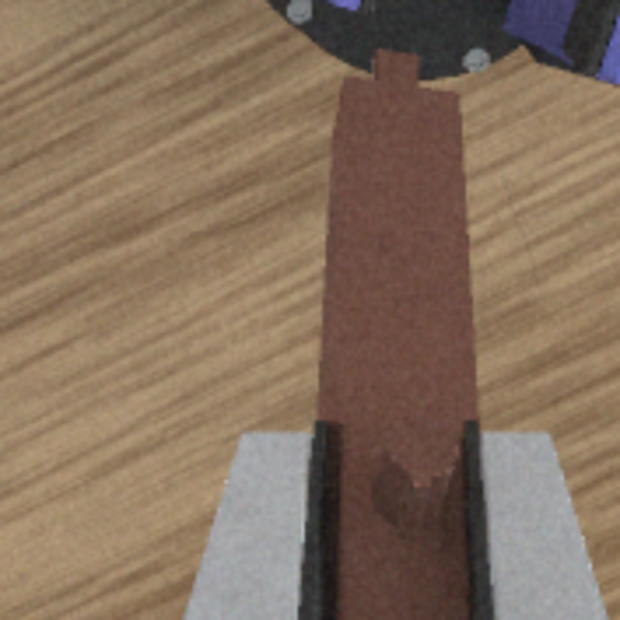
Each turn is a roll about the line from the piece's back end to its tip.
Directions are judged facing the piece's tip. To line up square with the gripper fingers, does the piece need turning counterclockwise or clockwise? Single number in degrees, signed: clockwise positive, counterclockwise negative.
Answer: 10

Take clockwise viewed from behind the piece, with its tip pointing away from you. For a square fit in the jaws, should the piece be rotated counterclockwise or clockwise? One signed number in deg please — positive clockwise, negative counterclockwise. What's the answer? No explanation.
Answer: -10

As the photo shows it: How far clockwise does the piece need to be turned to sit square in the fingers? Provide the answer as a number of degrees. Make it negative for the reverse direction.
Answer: -10
